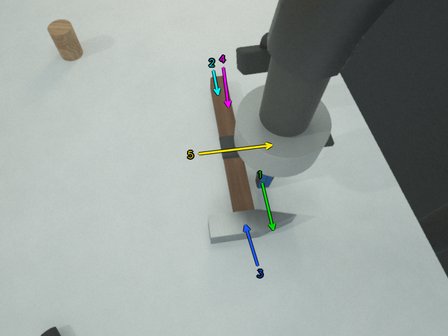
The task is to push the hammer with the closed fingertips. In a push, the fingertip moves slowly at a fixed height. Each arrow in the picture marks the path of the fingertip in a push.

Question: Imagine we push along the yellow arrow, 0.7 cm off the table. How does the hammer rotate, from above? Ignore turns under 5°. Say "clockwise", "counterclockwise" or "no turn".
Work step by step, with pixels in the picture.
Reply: The push goes from (199, 153) to (271, 145).
In the picture, it goes mostly right.
The center of mass is at (241, 213).
The push's line passes above the center of mass.
Pushing right, above the center of mass, turns it clockwise.
Answer: clockwise
